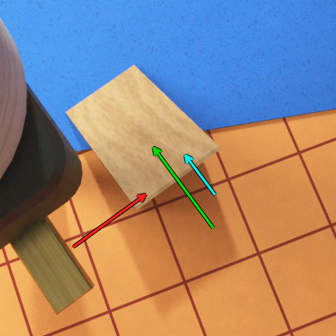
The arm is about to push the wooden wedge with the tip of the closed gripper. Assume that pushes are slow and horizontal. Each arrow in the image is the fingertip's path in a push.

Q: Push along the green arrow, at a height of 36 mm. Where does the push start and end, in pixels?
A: From [212, 227] to [154, 148]

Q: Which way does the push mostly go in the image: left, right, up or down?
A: up

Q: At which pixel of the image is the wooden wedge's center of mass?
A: [145, 146]

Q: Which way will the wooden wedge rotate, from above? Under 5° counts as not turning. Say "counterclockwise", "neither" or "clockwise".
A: neither
